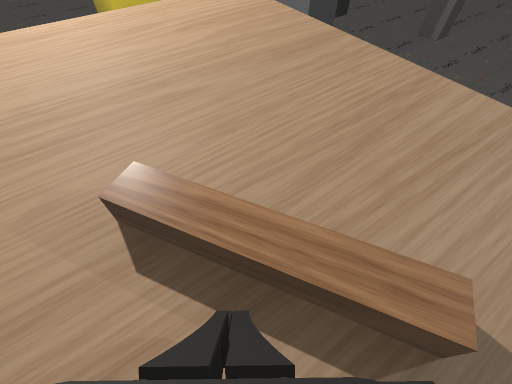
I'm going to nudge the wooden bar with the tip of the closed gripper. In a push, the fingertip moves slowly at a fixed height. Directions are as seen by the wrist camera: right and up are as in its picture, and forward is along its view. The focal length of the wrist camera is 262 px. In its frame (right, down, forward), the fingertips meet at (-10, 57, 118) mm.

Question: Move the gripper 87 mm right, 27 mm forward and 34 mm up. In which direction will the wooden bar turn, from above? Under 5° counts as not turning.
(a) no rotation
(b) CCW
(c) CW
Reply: b
